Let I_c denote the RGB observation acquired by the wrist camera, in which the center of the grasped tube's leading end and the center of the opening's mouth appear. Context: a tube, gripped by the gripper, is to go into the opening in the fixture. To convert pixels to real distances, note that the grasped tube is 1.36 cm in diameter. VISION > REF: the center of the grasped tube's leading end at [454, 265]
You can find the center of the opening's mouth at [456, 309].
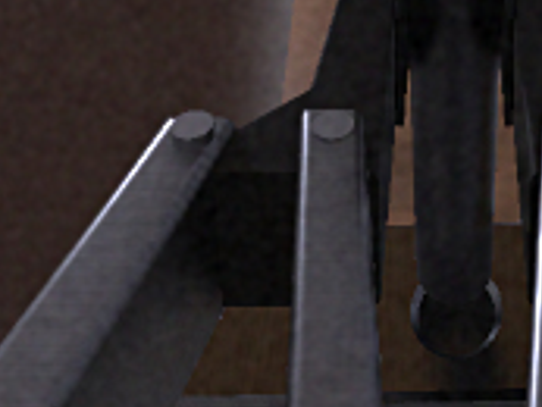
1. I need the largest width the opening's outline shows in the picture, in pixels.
81 px
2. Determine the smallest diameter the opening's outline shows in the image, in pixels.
77 px
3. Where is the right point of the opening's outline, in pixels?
[494, 304]
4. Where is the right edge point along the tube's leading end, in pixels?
[492, 261]
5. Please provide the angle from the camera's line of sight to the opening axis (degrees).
28 degrees
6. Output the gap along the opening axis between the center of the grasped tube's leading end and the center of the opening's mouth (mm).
7.7 mm
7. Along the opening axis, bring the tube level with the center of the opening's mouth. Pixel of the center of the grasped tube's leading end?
[456, 289]
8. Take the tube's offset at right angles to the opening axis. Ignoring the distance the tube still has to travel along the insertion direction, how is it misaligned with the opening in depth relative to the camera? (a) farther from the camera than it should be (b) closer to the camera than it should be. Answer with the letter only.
a
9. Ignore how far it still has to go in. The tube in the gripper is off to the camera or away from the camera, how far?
Away from the camera, 3.6 mm.
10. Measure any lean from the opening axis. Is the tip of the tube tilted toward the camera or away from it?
away
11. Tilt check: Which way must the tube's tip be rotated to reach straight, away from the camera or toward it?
The tip must be rotated 2° toward the camera.
